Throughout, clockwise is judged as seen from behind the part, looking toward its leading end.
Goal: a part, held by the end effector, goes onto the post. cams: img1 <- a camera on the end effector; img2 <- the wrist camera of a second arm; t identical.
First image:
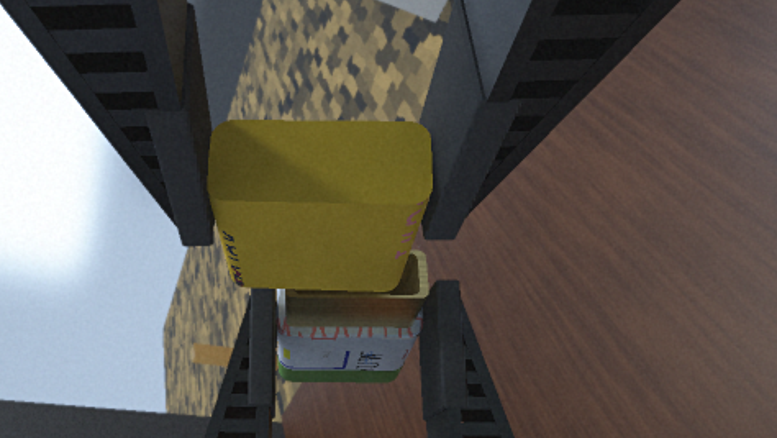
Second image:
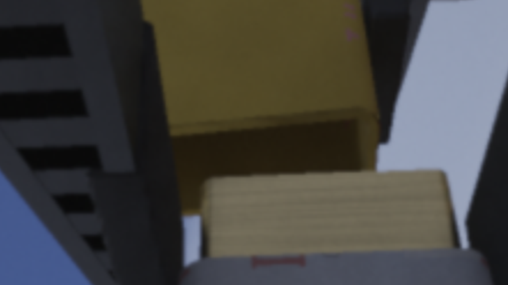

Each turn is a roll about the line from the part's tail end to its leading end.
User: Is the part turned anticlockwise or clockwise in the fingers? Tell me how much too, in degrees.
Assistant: 5° clockwise
